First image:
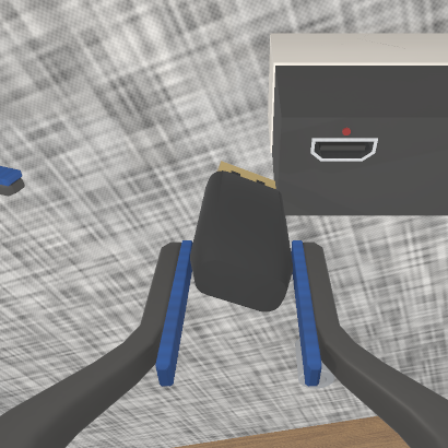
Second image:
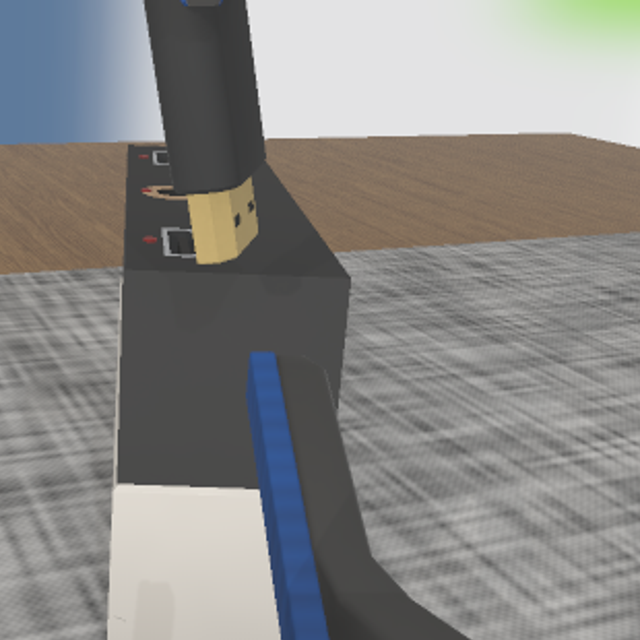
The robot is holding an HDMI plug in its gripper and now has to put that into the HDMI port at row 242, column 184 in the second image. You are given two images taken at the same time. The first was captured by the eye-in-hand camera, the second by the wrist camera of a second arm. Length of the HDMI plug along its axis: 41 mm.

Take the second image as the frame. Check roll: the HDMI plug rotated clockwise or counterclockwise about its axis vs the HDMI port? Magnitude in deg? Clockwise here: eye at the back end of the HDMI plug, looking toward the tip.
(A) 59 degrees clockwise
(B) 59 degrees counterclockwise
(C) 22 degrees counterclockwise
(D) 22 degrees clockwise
D

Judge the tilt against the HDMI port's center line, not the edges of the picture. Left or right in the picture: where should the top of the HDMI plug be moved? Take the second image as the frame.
Right

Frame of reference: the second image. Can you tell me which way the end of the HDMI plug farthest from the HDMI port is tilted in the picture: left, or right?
Left

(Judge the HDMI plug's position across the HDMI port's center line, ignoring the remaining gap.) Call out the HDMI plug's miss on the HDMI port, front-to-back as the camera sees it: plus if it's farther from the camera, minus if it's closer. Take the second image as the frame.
-24.0 mm

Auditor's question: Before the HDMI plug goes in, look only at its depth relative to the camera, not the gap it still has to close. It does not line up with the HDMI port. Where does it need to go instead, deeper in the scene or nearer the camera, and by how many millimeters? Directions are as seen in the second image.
Deeper in the scene, 24.0 mm

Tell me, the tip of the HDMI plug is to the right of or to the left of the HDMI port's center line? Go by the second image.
right

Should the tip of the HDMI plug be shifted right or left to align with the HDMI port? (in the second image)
left
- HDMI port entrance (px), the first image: [343, 149]
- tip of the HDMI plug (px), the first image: [244, 178]
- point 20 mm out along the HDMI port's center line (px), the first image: [359, 200]
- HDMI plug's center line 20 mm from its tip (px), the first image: [243, 220]
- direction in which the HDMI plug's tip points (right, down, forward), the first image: [0.00, -0.46, 0.89]
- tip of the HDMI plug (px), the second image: [231, 246]
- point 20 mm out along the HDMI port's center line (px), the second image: [192, 109]
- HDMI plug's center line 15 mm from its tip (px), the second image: [214, 129]
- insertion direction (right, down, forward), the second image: [-0.04, 0.96, 0.26]
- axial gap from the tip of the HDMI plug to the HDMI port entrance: 6.2 mm
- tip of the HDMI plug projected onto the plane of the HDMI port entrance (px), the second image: [228, 293]
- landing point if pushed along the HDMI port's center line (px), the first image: [245, 164]
